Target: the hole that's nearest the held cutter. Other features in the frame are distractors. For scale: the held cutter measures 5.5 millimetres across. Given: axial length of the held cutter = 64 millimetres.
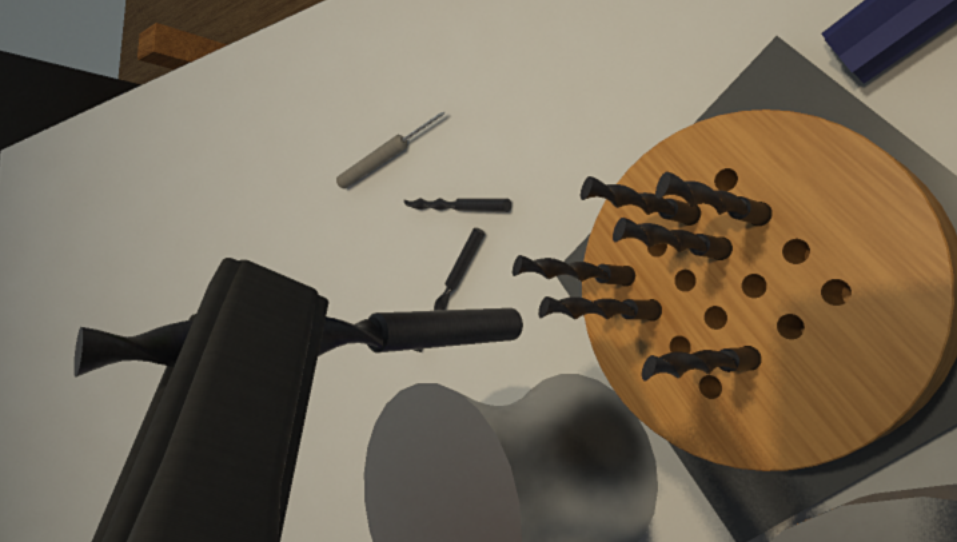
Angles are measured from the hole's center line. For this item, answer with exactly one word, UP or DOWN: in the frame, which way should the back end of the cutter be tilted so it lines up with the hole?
UP

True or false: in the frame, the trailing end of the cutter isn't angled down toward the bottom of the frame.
False

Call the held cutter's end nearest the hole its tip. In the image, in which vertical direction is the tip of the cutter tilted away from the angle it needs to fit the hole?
Up

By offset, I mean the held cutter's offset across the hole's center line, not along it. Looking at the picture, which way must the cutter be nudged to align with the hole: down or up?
Up

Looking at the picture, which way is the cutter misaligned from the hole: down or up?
Down

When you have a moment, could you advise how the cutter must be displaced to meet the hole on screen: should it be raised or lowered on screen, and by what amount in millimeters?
Raised, 1.4 mm

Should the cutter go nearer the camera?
No

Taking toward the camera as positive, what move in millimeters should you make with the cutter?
-1.0 mm

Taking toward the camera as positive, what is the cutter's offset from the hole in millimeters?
1.0 mm
